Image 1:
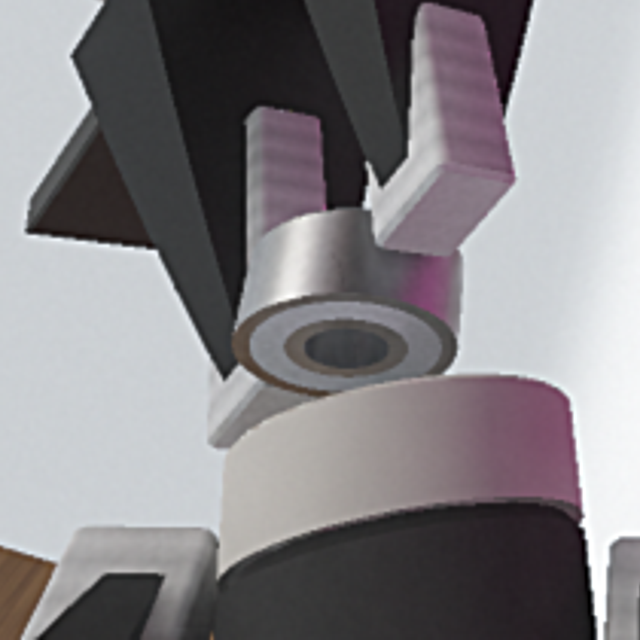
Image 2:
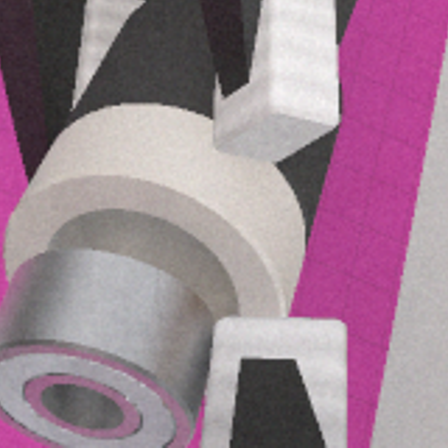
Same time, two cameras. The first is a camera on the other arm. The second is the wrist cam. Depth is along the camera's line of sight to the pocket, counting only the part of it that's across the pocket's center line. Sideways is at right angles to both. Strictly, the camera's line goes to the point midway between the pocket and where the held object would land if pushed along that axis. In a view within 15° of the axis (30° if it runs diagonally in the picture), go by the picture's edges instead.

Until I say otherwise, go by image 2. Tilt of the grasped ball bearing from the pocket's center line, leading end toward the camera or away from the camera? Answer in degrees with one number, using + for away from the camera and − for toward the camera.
-10
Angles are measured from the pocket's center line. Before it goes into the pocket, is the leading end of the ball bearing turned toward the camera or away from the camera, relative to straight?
toward
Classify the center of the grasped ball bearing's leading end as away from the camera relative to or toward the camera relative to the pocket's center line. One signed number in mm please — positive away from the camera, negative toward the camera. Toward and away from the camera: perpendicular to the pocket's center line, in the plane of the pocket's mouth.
-4.7
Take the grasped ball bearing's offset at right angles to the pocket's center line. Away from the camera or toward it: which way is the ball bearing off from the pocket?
toward
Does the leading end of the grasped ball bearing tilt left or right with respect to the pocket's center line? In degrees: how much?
6° left
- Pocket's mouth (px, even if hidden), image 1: [403, 432]
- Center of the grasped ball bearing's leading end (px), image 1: [346, 348]
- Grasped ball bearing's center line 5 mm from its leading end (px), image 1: [355, 289]
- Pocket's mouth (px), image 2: [139, 290]
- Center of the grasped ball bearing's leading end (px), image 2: [113, 312]
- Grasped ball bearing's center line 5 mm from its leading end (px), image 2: [92, 376]
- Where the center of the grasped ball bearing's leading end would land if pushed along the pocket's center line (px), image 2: [141, 250]
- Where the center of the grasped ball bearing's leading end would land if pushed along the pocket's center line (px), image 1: [346, 433]
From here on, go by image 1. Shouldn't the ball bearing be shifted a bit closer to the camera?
No
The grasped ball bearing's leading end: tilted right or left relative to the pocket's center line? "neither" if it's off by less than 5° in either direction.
Left
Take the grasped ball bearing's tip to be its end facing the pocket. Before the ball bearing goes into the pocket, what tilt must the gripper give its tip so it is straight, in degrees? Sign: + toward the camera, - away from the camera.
-8°
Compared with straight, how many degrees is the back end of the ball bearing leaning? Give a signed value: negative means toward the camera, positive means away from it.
+8°
